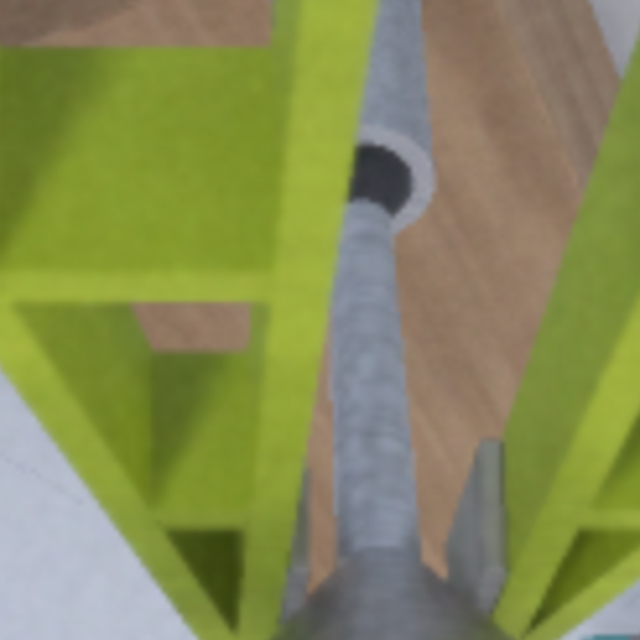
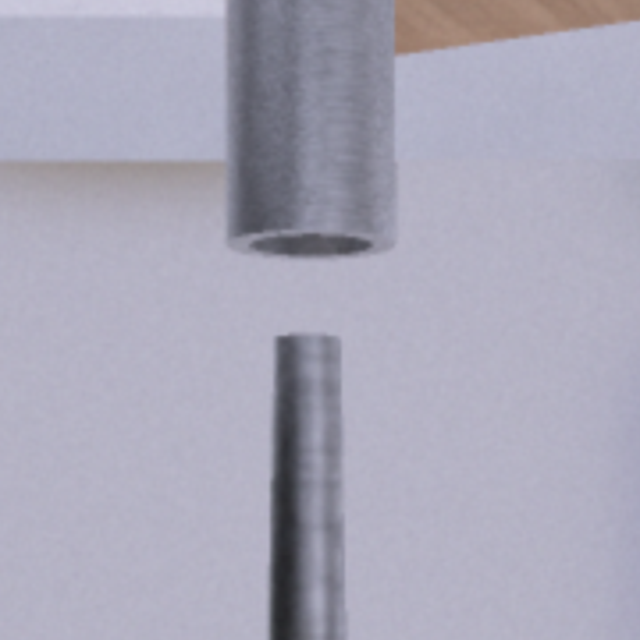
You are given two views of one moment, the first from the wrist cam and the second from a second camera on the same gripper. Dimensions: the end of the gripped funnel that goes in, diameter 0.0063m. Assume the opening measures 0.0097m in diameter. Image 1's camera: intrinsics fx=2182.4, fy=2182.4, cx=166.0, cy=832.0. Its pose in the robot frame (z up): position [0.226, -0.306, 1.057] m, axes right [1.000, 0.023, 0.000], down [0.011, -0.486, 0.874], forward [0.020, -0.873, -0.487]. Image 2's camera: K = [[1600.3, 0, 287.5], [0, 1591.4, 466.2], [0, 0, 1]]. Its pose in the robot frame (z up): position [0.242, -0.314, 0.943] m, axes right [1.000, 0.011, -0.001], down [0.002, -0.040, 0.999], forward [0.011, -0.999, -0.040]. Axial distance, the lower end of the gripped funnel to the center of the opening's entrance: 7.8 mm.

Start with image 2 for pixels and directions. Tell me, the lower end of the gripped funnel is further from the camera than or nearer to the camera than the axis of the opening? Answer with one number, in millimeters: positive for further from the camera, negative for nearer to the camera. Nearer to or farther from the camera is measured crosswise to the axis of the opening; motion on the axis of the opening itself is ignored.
-3.6
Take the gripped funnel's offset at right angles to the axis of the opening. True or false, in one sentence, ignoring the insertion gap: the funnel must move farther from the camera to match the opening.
True, it must move farther from the camera.
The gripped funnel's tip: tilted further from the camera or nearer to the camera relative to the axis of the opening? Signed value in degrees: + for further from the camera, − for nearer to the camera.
0
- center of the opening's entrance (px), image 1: x=355, y=186
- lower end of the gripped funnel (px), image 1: x=359, y=224
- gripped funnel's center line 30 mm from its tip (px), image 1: x=376, y=524
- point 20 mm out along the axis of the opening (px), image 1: x=365, y=371
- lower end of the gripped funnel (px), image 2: x=307, y=338
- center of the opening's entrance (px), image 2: x=310, y=245
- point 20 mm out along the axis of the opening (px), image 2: x=310, y=499
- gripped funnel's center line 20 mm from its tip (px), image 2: x=307, y=601
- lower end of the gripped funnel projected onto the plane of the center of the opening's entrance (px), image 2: x=307, y=237
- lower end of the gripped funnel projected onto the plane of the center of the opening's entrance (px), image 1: x=355, y=154
